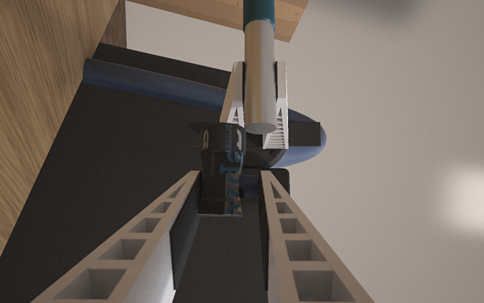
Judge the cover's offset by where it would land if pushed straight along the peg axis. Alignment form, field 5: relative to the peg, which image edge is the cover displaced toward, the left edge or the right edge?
Left edge

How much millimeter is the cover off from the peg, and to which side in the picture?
14.0 mm to the left

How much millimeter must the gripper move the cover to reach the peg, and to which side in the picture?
14.0 mm to the right
